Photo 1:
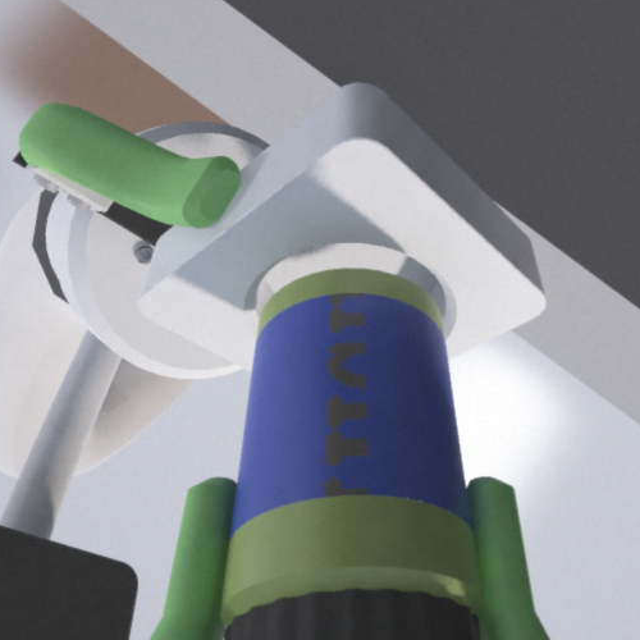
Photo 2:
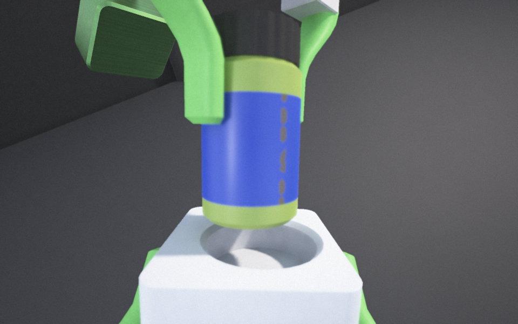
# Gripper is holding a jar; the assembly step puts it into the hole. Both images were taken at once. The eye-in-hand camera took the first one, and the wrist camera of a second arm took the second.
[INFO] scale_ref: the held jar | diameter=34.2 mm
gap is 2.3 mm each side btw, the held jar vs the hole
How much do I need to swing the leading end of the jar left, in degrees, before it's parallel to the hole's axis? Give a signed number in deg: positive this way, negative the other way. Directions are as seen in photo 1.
-1

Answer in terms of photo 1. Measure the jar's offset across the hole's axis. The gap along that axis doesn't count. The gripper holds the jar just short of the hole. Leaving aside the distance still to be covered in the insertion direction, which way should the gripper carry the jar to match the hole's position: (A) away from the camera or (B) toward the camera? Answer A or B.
A

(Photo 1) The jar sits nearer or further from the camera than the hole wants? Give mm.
Nearer, 6.1 mm.

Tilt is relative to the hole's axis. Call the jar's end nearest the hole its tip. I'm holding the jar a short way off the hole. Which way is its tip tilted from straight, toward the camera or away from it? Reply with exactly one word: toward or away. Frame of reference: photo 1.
away

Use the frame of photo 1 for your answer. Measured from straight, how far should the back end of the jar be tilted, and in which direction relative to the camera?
2°, away from the camera

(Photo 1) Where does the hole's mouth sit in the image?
(351, 318)

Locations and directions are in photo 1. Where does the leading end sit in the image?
(351, 324)

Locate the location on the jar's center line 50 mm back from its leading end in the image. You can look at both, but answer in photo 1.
(353, 617)

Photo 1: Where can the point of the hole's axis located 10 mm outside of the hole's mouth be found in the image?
(350, 359)

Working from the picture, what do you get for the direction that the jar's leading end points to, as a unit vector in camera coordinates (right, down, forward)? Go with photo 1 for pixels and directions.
[-0.05, -0.71, 0.71]

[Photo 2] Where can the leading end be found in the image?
(249, 215)

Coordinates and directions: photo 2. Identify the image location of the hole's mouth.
(261, 236)

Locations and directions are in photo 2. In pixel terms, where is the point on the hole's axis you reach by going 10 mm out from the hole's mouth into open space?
(262, 209)

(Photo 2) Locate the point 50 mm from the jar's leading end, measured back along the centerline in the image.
(251, 74)

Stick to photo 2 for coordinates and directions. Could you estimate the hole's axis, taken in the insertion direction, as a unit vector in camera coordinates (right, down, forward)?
[-0.03, 0.99, 0.16]

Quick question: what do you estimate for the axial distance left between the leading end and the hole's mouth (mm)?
6.4 mm

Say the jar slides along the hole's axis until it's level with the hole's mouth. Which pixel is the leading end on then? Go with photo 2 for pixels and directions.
(249, 231)

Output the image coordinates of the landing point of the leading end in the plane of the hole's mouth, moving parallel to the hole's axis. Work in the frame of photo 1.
(351, 298)
